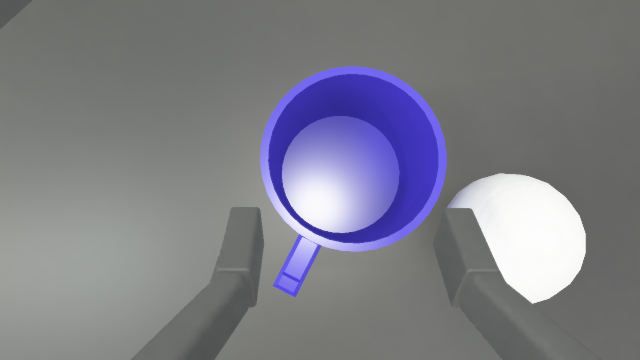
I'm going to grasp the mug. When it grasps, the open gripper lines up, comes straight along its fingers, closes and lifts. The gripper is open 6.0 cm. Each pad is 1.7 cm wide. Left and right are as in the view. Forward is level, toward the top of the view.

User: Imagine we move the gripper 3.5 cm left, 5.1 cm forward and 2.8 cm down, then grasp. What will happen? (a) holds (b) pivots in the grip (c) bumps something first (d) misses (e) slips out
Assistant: d

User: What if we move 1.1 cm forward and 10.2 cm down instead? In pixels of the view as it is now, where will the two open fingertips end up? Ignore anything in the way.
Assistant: [284, 201] and [382, 201]

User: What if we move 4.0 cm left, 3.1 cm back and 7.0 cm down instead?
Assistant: [201, 281] and [317, 281]

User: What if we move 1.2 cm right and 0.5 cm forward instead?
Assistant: [299, 211] and [473, 212]

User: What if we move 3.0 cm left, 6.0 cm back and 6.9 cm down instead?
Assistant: [218, 340] and [336, 340]

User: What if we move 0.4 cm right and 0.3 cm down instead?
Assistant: [275, 226] and [446, 227]

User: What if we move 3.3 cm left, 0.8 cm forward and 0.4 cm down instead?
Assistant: [169, 202] and [340, 203]

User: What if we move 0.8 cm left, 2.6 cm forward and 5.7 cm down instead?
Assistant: [263, 169] and [383, 170]

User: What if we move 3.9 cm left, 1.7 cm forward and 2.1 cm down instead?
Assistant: [172, 180] and [323, 181]
